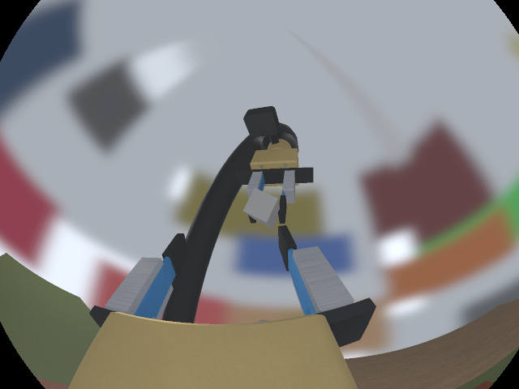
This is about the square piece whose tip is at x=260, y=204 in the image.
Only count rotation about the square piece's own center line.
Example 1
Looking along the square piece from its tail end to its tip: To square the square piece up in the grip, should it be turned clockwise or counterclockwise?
clockwise

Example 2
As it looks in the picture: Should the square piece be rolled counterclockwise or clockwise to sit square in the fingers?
counterclockwise

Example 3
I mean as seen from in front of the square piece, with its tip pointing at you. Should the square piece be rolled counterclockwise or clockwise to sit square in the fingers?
counterclockwise
